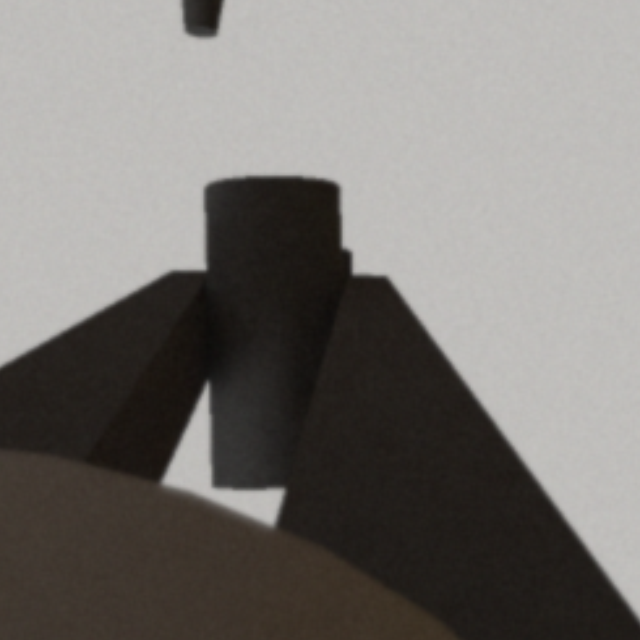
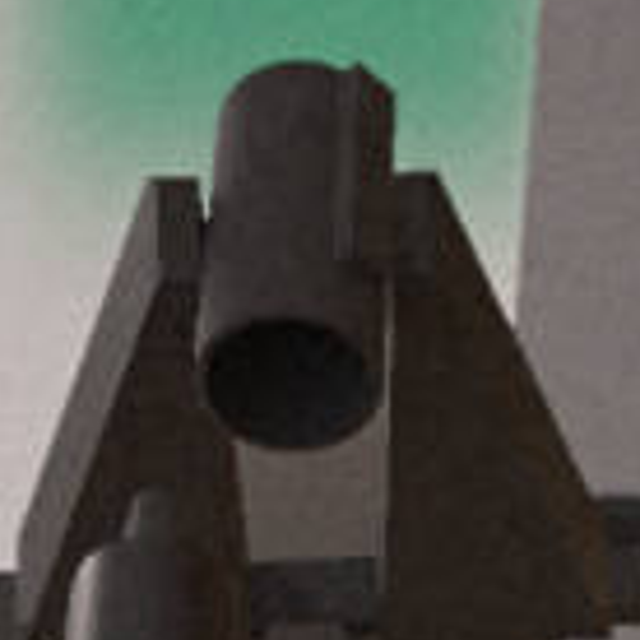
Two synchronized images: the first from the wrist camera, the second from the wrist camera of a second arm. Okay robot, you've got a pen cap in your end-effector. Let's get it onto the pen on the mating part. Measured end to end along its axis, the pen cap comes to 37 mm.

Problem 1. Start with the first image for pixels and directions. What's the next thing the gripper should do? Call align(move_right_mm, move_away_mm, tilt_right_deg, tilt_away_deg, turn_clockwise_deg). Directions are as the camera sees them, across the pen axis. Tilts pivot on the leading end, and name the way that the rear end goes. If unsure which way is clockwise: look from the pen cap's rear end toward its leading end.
align(-10.0, 5.5, -4, -4, 0)

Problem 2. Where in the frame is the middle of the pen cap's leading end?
(272, 186)

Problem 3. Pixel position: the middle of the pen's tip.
(201, 32)

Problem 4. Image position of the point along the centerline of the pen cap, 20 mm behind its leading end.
(277, 344)

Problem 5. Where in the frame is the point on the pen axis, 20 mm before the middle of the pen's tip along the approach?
(193, 181)

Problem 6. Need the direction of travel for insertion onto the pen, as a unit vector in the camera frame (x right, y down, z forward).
[0.02, -0.99, 0.11]

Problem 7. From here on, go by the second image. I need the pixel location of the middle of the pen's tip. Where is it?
(158, 510)

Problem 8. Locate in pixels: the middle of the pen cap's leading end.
(289, 384)

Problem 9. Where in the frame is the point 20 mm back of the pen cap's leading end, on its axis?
(296, 243)

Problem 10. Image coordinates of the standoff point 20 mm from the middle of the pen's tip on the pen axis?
(164, 362)

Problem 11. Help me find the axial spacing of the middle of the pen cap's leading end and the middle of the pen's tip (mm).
21

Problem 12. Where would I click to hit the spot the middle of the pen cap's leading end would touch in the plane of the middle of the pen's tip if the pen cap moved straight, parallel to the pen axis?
(294, 539)

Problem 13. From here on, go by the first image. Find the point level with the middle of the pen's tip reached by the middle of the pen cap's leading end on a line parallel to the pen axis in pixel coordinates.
(279, 24)

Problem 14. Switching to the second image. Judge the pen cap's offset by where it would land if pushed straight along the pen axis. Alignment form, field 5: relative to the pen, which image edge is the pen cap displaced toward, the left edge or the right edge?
Right edge

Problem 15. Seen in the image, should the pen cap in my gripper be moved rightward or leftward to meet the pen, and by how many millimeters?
Leftward, 11 mm

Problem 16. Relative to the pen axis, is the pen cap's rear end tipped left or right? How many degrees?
2.9° right
